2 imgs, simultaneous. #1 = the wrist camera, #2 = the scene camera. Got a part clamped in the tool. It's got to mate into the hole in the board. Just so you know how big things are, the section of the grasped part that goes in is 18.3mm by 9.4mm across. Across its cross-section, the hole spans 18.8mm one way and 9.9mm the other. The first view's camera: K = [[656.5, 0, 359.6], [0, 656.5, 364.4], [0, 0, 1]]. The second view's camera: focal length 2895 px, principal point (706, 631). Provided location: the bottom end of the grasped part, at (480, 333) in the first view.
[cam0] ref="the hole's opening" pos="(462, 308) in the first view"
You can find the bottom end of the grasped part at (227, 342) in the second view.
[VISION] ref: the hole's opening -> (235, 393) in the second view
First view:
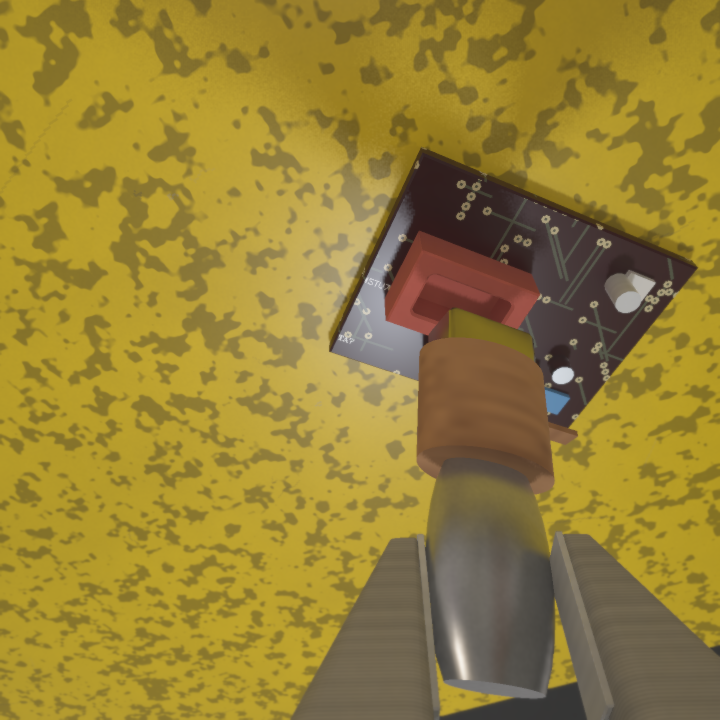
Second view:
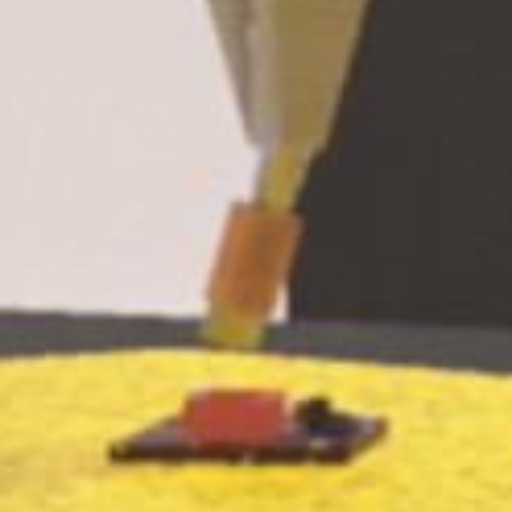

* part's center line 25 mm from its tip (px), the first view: (485, 448)
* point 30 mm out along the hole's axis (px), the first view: (484, 402)
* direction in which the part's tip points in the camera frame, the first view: [0.08, -0.81, 0.59]
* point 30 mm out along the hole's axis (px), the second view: (232, 252)
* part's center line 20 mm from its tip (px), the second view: (254, 253)
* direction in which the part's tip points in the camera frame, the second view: [-0.31, 0.94, 0.13]
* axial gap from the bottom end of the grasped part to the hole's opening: 10.7 mm
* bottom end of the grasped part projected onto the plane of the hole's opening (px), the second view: (228, 392)
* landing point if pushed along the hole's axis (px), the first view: (472, 304)
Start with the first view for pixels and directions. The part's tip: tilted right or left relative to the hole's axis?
right
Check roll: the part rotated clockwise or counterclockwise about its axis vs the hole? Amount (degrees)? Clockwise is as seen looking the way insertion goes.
clockwise, 1°
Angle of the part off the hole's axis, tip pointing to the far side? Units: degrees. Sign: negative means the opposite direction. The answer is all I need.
-15
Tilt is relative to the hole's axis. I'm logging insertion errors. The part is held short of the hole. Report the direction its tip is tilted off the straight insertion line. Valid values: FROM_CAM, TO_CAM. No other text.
TO_CAM
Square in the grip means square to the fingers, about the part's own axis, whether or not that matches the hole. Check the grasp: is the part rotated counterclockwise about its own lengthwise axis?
no
